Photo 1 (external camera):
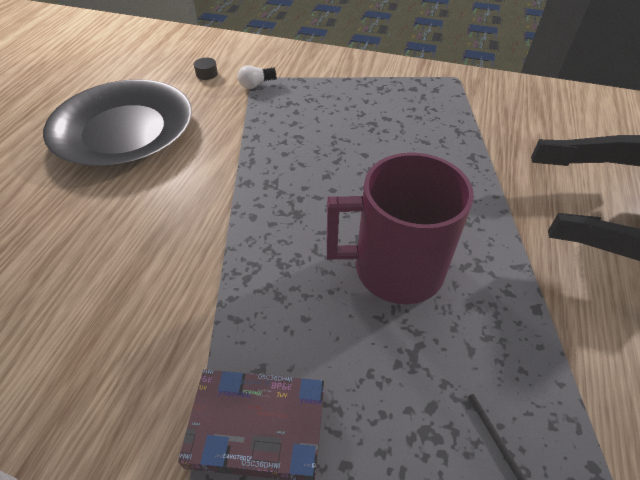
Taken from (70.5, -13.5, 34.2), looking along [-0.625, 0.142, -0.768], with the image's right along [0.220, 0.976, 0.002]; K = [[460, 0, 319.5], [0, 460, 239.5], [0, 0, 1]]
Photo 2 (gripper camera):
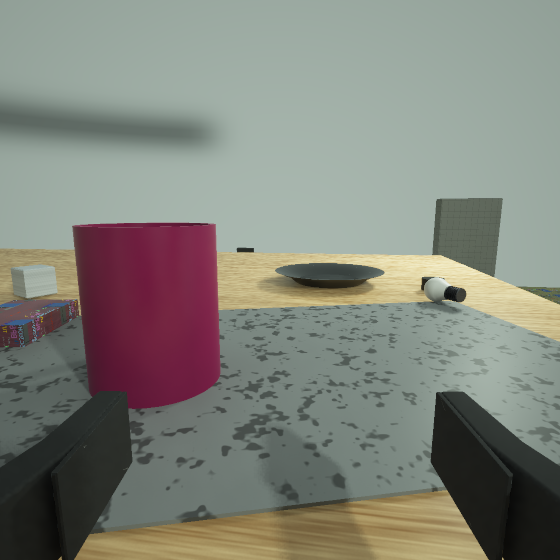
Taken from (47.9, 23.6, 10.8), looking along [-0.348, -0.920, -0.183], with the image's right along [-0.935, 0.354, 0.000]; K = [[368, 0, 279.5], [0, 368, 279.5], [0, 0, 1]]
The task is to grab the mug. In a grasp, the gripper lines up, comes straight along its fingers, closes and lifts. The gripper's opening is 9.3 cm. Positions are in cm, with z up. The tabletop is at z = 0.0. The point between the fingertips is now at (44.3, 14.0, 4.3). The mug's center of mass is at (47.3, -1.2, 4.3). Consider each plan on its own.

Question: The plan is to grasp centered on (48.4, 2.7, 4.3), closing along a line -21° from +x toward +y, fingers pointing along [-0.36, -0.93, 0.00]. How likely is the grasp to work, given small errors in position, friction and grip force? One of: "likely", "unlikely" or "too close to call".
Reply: unlikely

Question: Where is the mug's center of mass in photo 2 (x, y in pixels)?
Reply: (155, 311)

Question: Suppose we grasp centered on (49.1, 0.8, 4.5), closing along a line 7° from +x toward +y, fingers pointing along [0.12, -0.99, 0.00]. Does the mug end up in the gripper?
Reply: No.
